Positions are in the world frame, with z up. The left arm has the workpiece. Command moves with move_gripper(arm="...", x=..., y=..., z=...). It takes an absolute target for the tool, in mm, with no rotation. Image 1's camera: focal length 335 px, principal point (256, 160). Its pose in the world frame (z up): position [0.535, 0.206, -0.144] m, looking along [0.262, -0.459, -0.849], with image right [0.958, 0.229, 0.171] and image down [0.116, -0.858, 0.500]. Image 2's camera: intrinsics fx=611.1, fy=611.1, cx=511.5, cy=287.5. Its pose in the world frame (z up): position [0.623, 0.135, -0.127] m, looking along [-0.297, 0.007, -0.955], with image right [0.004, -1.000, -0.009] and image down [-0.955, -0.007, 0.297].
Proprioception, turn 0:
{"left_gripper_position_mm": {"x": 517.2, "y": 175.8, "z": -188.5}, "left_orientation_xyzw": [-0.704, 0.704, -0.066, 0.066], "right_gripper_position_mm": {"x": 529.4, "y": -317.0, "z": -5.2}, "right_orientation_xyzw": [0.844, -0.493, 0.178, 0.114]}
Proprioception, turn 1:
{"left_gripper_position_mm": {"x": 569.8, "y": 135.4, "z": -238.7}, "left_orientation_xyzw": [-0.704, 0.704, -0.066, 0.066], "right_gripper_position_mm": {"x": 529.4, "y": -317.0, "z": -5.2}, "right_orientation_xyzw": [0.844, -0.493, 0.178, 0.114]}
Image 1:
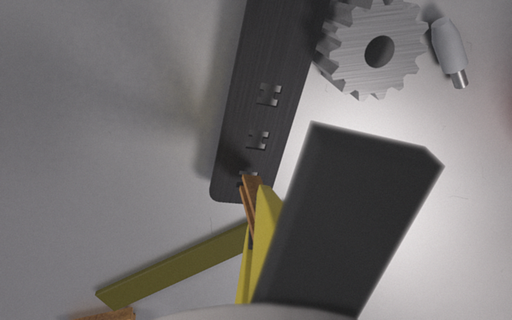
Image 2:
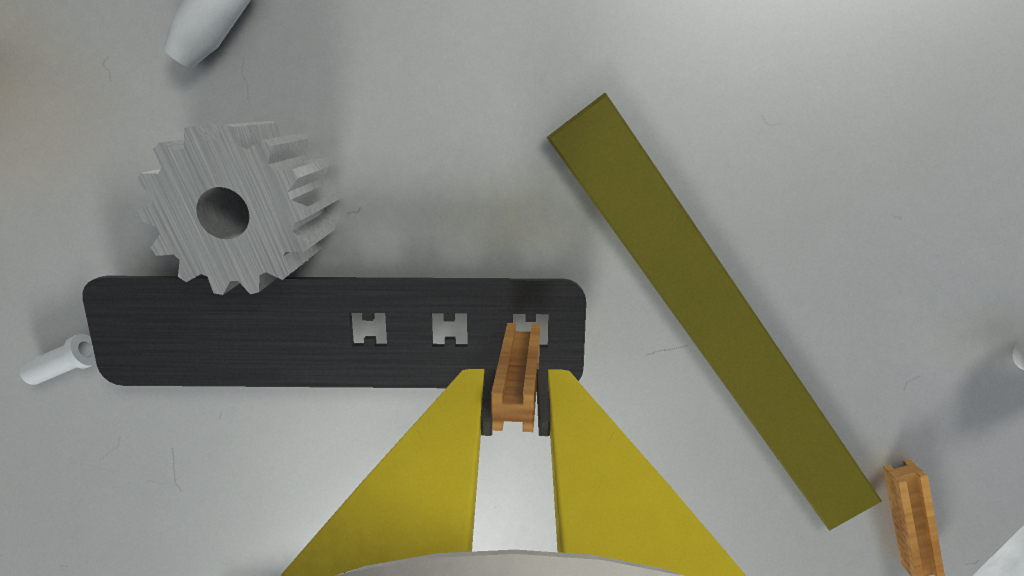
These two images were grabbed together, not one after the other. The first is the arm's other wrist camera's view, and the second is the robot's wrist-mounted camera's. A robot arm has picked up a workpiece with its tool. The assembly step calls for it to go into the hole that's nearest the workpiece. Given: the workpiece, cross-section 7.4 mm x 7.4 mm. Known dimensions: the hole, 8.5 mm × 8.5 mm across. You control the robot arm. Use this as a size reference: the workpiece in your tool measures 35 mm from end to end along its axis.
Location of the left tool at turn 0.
{"x": 517.2, "y": 175.8, "z": -188.5}
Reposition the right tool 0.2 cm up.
move_gripper(arm="right", x=529.4, y=-317.0, z=-3.2)
